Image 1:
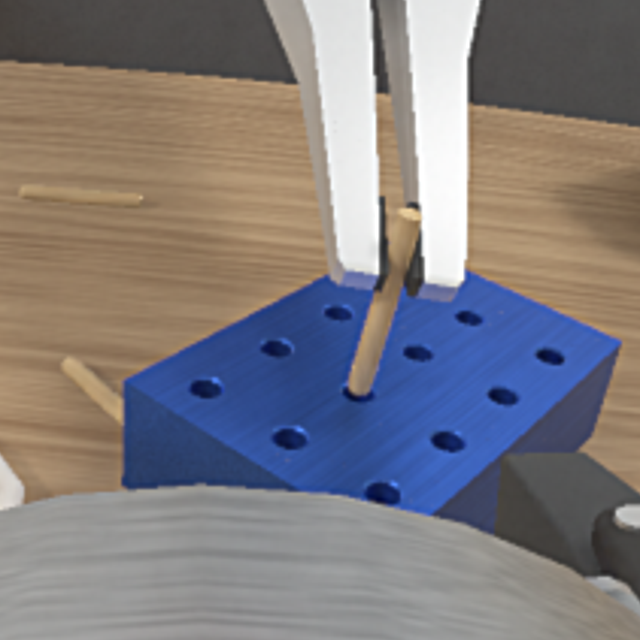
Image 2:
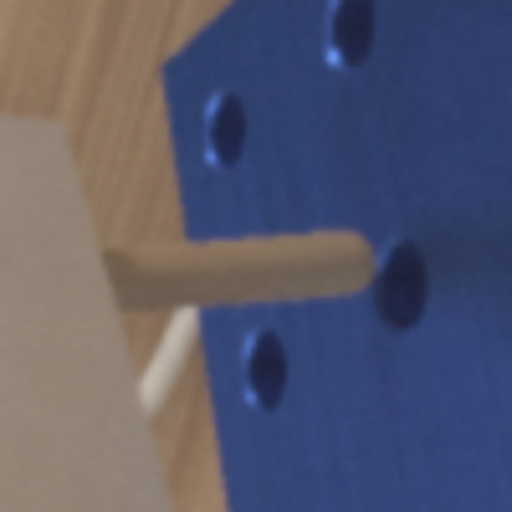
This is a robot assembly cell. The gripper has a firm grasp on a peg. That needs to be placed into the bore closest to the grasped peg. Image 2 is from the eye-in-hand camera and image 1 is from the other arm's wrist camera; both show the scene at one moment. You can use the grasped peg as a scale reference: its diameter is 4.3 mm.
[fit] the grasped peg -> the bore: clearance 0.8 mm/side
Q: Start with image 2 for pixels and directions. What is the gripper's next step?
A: Tilt the peg's tail end 5.7 degrees up in the image and 3.2 degrees closer to the camera, pivoting on its tip. Shift the peg 1.6 mm down in the image and 1.5 mm closer to the camera. Then push it straight in.
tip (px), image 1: [356, 392]
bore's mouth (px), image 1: [358, 391]
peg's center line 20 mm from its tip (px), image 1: [385, 298]
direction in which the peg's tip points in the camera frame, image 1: [-0.17, 0.84, 0.52]
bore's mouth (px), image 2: [399, 285]
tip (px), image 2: [371, 261]
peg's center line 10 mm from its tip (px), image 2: [241, 271]
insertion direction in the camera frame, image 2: [0.92, 0.08, 0.39]
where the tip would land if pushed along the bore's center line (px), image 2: [387, 261]
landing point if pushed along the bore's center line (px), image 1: [355, 398]
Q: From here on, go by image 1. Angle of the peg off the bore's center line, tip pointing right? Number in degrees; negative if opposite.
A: -6.4
